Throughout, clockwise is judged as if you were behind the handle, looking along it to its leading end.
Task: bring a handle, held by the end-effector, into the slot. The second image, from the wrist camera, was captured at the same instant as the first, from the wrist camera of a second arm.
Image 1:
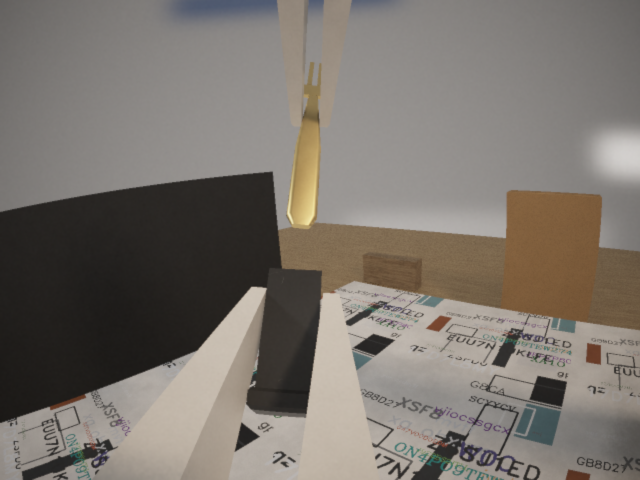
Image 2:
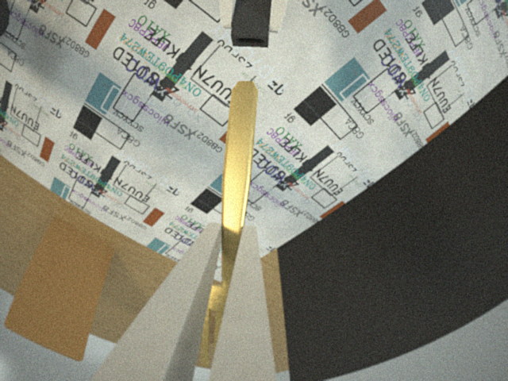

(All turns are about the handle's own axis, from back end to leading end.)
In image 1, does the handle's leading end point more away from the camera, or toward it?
Toward

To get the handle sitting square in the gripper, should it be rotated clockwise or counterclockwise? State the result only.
Clockwise
